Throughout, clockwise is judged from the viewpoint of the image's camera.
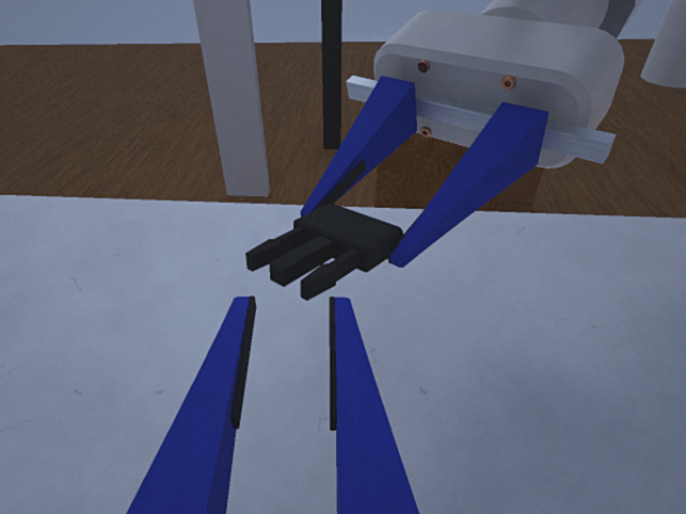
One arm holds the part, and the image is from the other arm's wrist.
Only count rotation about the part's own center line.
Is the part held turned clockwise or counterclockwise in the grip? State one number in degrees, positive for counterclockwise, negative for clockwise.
4.0
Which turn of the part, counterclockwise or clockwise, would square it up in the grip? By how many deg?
Clockwise, 4.0°
